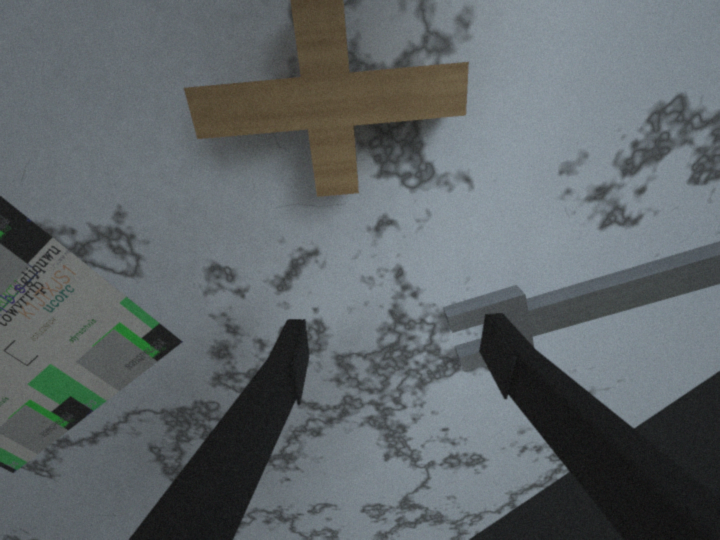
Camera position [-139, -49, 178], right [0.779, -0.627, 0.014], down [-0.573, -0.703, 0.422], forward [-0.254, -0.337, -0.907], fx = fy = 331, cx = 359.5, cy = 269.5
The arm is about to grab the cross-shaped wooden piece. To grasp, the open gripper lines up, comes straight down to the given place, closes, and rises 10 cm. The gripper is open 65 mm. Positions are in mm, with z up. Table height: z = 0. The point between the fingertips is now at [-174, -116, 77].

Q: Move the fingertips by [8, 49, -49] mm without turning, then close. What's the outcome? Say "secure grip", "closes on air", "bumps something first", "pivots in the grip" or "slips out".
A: secure grip
